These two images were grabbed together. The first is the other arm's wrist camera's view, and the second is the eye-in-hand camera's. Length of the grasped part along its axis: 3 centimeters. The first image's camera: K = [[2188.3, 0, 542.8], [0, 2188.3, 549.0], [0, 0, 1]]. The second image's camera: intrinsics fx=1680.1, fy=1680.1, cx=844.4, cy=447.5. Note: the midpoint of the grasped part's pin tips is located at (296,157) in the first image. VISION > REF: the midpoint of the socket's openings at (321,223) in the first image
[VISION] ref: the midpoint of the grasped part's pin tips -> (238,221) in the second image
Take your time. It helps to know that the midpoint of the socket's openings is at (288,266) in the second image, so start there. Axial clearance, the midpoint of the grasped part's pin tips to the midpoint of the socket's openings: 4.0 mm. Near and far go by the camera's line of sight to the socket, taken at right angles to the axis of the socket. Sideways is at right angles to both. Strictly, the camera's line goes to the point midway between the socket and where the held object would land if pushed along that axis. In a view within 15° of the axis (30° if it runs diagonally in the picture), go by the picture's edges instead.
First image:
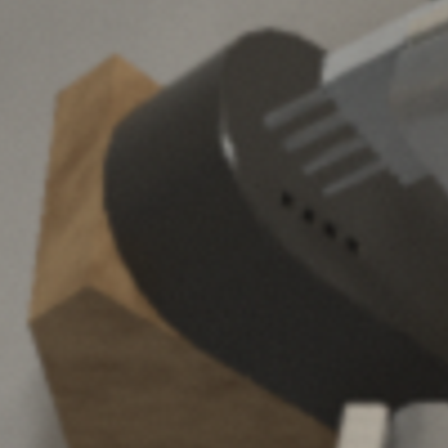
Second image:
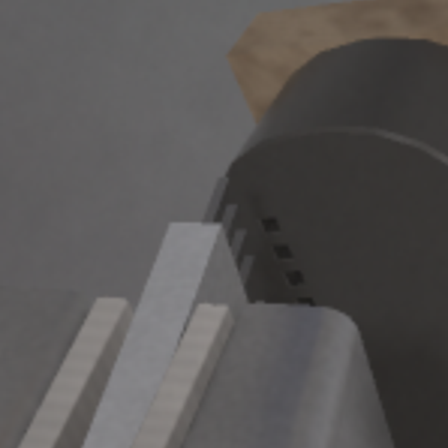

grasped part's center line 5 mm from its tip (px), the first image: (347,131)
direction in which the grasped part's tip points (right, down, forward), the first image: [-0.85, 0.33, 0.41]
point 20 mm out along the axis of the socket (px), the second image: (195,428)
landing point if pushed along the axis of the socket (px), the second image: (256,192)
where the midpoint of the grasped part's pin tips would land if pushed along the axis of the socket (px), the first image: (260,179)
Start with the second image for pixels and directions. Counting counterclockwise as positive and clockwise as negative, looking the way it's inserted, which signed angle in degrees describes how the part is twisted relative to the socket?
-11°
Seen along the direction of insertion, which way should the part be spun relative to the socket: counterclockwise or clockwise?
It should be spun counterclockwise.
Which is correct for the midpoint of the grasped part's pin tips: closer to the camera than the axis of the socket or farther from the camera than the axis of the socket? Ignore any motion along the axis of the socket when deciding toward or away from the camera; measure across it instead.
closer
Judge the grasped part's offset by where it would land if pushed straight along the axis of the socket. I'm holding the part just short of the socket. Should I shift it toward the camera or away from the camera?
I should shift it away from the camera.
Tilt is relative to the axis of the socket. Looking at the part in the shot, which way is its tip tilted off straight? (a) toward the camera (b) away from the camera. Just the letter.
a
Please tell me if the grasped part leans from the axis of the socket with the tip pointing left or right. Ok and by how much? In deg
left, 8°
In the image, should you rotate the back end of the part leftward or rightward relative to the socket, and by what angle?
Leftward, 8°
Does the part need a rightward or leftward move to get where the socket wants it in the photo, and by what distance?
Rightward, 4.8 mm
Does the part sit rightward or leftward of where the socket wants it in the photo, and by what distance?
Leftward, 4.8 mm
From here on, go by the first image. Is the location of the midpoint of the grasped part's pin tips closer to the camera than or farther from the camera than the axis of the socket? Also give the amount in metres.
closer, 0.0042 m
